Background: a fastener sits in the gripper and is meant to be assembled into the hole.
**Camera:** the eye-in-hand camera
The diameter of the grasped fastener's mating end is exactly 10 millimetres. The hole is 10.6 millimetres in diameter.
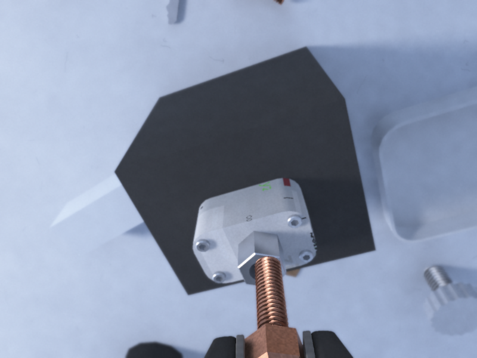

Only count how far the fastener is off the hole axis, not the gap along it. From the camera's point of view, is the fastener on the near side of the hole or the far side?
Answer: The near side.
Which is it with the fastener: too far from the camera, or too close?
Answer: Too close to the camera, 8.0 mm.
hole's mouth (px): [262, 271]
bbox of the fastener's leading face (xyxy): [255, 255, 280, 274]
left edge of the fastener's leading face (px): [255, 266]
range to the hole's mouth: 14.9 cm
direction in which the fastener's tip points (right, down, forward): [0.01, -0.51, 0.86]
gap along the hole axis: 5.0 mm
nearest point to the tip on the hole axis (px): [263, 280]
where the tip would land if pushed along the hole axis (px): [267, 255]
